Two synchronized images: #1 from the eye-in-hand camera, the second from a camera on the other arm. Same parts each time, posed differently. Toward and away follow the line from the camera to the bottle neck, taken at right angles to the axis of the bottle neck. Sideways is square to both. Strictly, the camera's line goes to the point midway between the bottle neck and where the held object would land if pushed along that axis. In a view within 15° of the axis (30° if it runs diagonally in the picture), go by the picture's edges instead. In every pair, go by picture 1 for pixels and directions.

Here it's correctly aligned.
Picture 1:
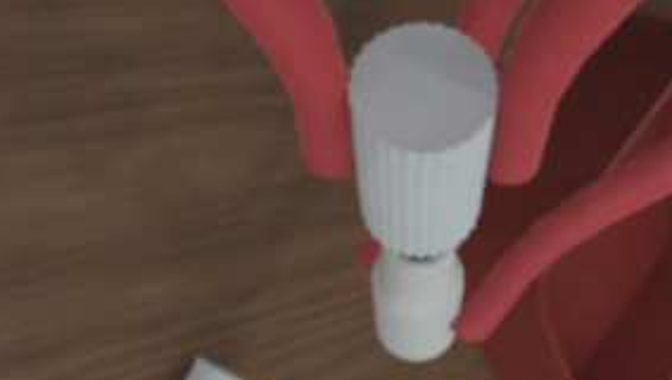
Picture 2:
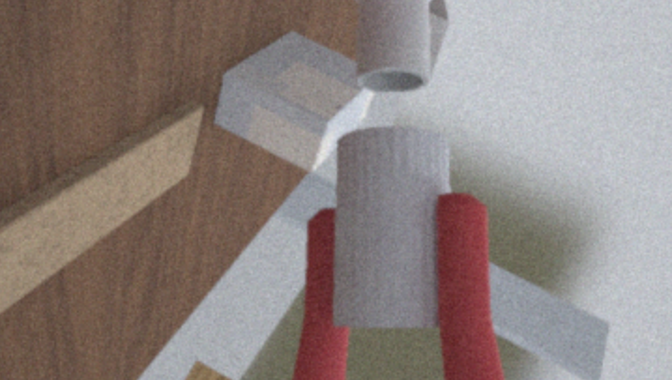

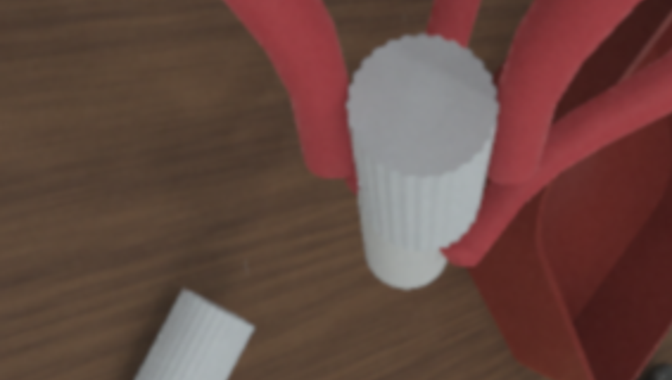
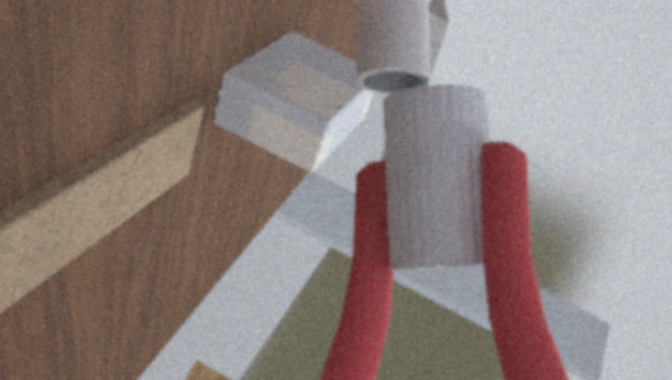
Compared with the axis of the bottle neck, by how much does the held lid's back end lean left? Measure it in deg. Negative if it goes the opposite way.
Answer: 0
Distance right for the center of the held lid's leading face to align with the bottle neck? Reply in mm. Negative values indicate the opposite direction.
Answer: -2
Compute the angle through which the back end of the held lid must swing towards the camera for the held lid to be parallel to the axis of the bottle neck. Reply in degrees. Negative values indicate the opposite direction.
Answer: -5
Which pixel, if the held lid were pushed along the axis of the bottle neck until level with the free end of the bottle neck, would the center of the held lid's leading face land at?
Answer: [420, 197]

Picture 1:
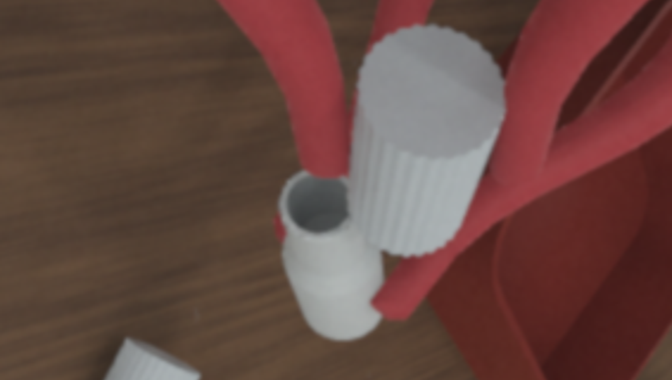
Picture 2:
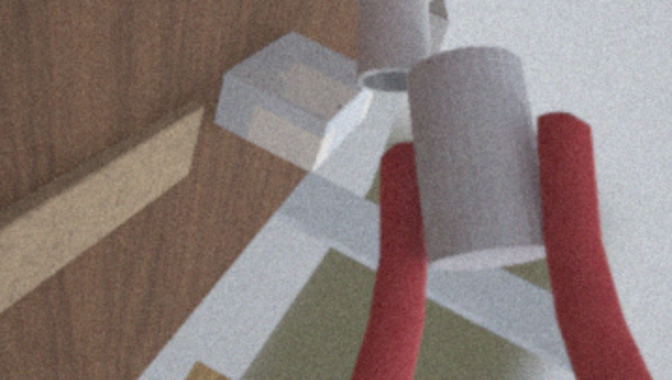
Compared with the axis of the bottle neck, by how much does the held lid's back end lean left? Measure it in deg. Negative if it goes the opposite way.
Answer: -7
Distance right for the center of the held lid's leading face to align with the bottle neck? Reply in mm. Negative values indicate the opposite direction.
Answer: -14
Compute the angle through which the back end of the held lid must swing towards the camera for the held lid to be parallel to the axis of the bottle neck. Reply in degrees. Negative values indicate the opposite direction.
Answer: -1
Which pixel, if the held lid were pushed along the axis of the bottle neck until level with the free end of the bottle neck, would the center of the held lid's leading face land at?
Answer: [406, 204]

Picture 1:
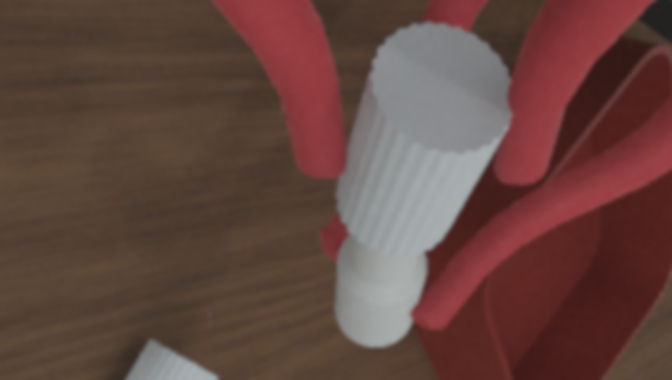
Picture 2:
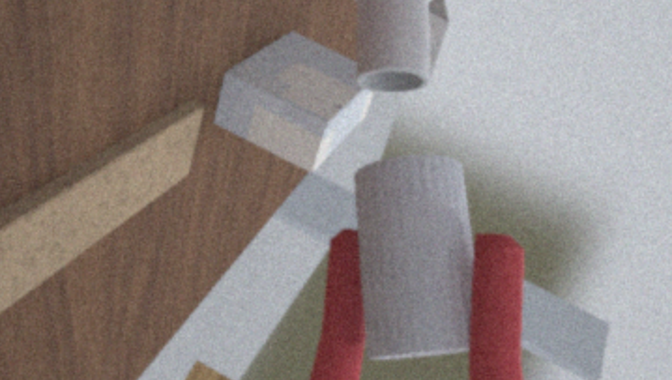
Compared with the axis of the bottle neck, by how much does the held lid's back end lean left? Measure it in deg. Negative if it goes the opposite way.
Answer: -7
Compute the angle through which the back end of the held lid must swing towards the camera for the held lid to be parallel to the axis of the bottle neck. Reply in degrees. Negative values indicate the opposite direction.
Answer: +2
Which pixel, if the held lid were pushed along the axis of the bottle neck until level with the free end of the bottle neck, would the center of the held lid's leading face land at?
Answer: [387, 243]

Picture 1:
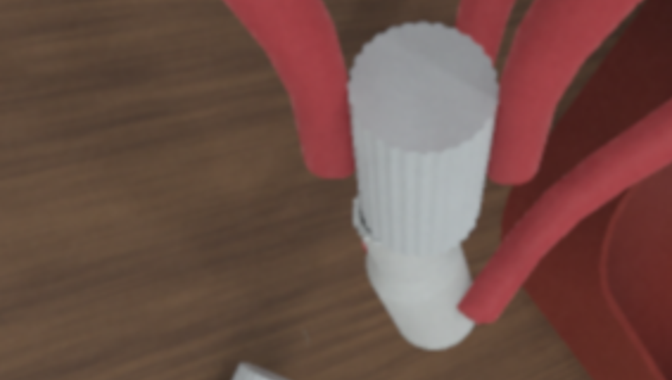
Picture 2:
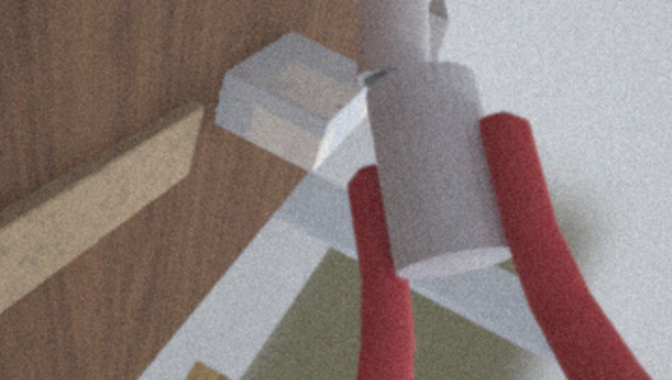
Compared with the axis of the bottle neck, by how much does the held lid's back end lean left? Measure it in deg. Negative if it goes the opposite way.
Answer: -10
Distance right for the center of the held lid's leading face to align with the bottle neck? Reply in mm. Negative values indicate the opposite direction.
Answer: -5
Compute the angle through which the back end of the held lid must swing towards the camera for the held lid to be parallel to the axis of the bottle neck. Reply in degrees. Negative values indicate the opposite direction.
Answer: -5
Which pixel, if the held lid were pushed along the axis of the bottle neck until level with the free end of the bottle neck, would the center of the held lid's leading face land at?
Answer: [422, 209]
